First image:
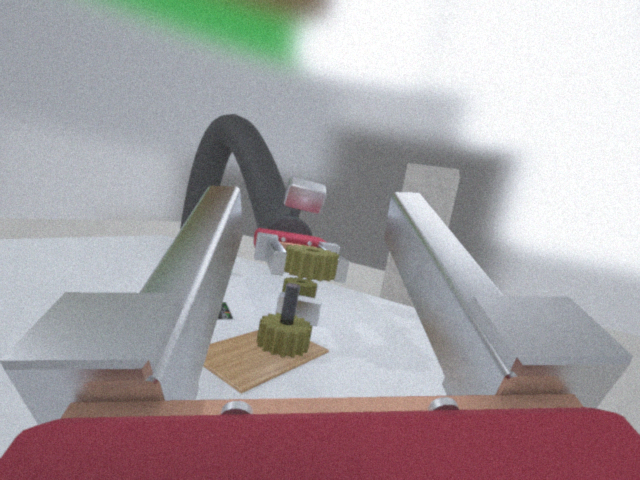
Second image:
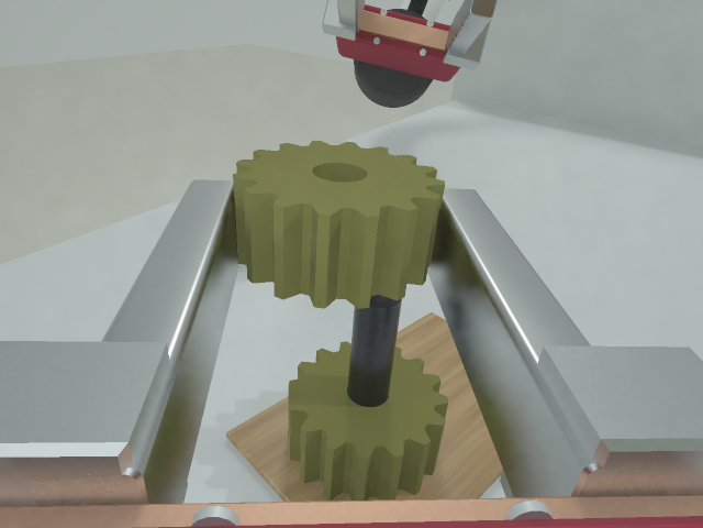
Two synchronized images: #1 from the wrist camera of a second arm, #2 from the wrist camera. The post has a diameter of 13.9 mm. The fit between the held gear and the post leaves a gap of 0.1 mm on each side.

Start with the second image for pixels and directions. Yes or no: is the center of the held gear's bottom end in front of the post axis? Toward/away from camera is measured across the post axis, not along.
yes
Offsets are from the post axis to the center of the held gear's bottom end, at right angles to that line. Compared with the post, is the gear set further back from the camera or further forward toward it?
Further forward
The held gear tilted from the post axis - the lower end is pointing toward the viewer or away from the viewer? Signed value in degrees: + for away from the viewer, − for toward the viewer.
0
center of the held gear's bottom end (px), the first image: [309, 273]
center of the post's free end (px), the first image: [293, 285]
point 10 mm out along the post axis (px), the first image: [295, 275]
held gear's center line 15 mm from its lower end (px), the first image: [311, 259]
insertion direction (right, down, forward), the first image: [-0.18, 0.98, 0.12]
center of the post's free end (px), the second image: [378, 293]
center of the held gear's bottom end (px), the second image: [334, 253]
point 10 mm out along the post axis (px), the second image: [382, 264]
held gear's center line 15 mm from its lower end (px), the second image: [337, 204]
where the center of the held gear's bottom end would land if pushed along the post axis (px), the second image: [332, 293]
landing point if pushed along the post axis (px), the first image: [306, 286]
